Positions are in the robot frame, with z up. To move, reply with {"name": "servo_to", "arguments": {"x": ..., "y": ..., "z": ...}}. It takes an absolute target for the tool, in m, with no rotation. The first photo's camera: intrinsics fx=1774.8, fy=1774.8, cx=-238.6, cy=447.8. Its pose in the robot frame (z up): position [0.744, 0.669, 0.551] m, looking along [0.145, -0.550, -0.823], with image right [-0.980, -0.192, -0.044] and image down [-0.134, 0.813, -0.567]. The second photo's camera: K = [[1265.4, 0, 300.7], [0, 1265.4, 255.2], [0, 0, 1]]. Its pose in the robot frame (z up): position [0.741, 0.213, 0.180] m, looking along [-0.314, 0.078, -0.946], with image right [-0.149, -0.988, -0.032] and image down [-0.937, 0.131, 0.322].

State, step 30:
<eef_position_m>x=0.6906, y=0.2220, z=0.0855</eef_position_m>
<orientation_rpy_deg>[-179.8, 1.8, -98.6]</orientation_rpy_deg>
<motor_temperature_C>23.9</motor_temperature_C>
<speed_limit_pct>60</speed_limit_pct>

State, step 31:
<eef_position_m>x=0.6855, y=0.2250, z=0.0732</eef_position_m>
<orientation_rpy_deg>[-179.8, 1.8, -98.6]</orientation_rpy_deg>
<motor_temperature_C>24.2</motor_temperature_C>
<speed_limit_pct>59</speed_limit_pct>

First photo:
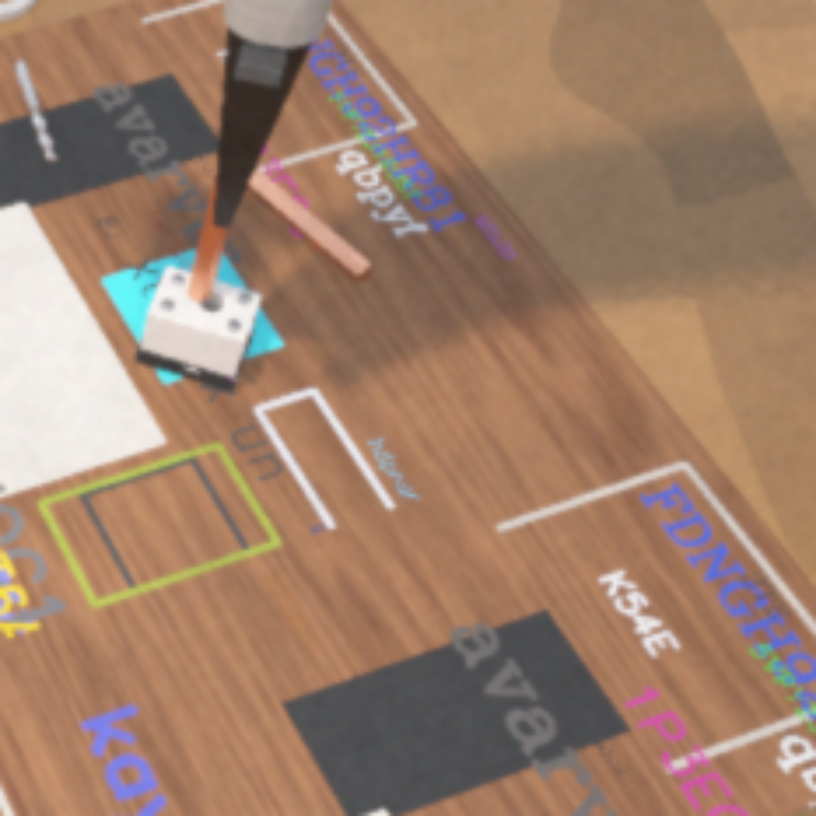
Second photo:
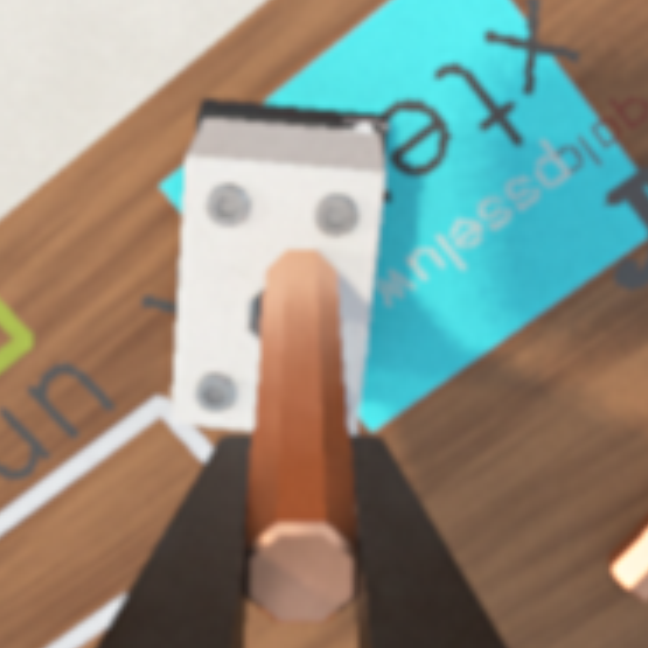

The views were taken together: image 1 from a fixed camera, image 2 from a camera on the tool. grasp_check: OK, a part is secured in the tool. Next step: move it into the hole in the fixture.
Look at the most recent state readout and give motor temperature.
24.2 C
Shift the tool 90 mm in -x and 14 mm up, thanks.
{"name": "servo_to", "arguments": {"x": 0.5955, "y": 0.2250, "z": 0.0872}}
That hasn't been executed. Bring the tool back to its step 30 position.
{"name": "servo_to", "arguments": {"x": 0.6906, "y": 0.2220, "z": 0.0855}}
